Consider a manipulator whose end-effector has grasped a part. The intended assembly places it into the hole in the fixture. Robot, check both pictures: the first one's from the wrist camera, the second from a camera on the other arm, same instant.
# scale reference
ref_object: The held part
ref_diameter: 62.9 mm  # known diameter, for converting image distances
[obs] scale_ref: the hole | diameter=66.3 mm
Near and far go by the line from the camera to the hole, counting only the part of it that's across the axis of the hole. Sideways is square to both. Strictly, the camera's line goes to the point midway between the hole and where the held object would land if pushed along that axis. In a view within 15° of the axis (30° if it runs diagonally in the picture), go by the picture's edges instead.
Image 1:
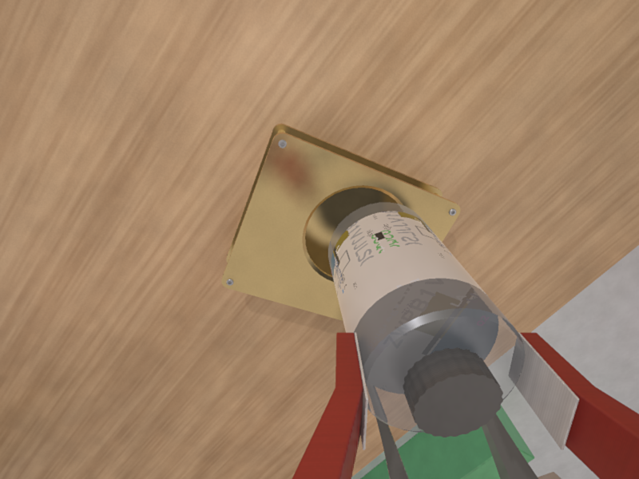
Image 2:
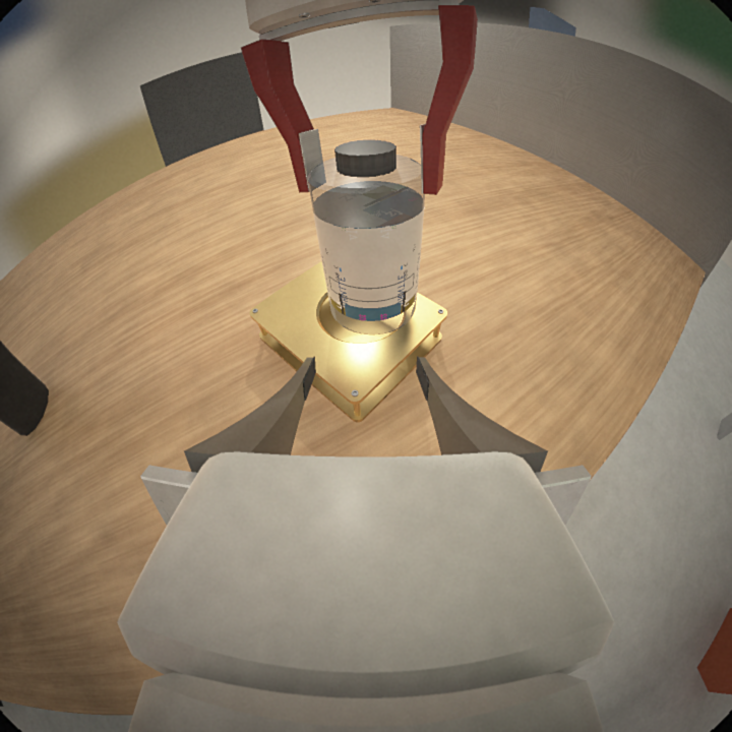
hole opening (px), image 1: (357, 238)
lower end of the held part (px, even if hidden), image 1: (378, 248)
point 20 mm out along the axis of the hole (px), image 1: (364, 253)
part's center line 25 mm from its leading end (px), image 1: (388, 269)
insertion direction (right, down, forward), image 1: [-0.10, -0.46, 0.88]
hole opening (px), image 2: (360, 308)
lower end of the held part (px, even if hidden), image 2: (373, 304)
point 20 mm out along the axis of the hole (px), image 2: (359, 289)
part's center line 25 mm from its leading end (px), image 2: (372, 278)
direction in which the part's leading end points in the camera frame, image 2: [0.05, 0.56, 0.82]
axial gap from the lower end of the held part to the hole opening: 10 mm
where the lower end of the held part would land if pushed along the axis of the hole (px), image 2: (373, 313)
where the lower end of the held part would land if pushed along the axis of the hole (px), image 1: (374, 241)
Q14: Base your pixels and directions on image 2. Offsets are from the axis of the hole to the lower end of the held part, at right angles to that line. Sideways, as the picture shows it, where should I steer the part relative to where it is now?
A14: Further left
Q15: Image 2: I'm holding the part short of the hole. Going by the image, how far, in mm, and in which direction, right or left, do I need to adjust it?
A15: 9 mm, left
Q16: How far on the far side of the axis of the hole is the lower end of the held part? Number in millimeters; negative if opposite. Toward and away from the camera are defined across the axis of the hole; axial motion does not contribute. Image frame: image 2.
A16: -7
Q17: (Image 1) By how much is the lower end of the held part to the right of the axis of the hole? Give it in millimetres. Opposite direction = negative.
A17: 9
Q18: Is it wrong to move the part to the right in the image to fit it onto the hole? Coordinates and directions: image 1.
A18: Yes
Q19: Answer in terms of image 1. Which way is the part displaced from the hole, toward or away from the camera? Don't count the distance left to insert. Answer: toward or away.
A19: away
